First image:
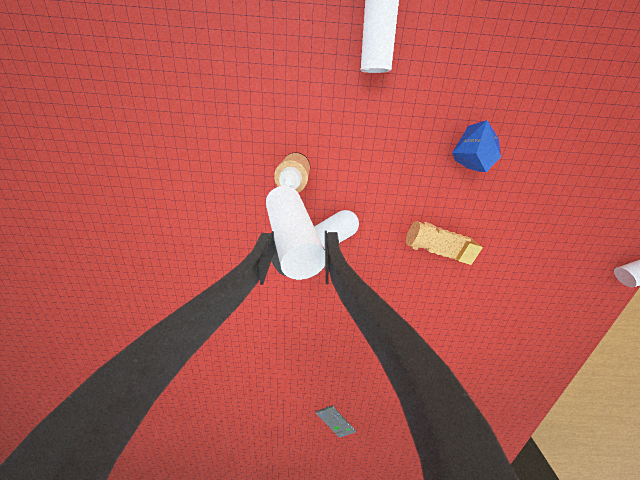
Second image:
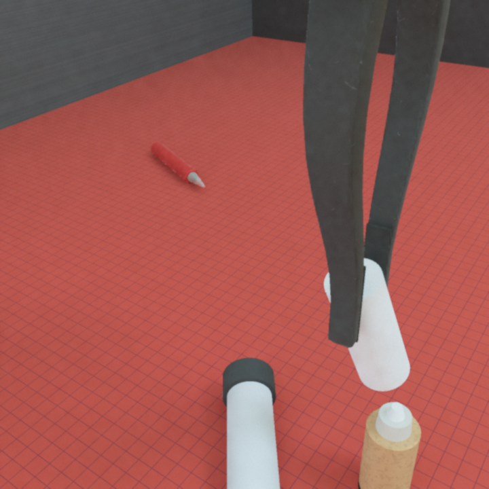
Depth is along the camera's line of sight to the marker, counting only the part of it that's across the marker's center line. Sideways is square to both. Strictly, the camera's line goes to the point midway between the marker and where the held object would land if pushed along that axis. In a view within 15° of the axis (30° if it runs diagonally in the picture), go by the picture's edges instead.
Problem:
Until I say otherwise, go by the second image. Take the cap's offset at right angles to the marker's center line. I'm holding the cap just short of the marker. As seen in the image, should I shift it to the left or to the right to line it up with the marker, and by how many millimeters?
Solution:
To the right, 6.9 mm
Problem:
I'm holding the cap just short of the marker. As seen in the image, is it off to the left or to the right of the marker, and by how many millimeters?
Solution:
To the left, 6.9 mm
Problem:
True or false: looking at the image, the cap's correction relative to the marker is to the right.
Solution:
True
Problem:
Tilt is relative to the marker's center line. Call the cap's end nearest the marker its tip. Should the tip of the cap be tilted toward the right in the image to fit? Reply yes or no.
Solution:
no
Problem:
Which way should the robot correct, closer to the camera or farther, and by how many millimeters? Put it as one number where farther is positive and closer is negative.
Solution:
-3.3 mm
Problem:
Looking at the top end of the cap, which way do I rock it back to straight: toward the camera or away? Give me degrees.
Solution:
Away from the camera, 14°
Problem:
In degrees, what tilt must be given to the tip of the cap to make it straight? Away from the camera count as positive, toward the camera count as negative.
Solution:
-14°
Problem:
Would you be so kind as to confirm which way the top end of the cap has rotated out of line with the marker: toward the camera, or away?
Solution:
Toward
